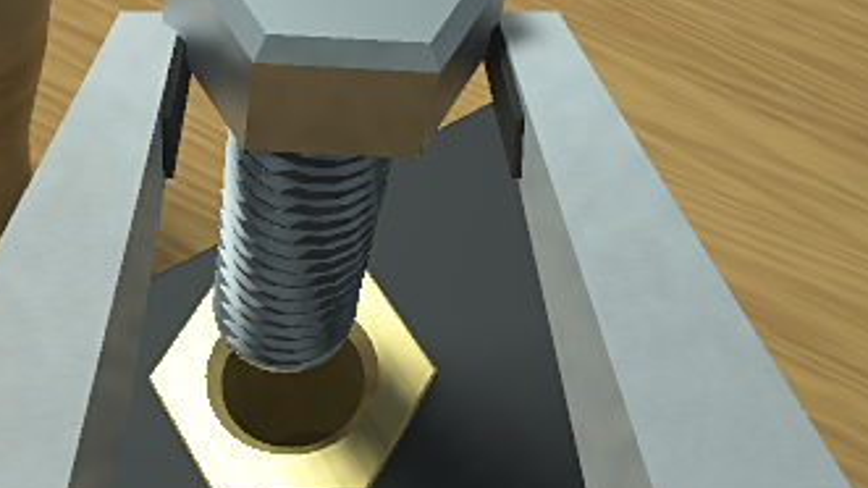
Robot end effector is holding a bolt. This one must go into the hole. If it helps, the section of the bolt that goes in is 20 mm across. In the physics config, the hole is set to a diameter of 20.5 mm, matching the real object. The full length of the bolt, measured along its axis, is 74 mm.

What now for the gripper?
Tilt the bolt's back end 10 degrees left, pivoting on its leading end. Move the bolt 0.004 m closer to the camera. Then guide it straight in.
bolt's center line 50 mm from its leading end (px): [320, 84]
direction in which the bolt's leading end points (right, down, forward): [-0.10, 0.63, 0.77]
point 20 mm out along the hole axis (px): [279, 303]
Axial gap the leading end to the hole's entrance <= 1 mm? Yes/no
no
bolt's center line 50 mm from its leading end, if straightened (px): [244, 92]
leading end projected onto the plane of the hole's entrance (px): [289, 347]
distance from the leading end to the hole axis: 0.004 m
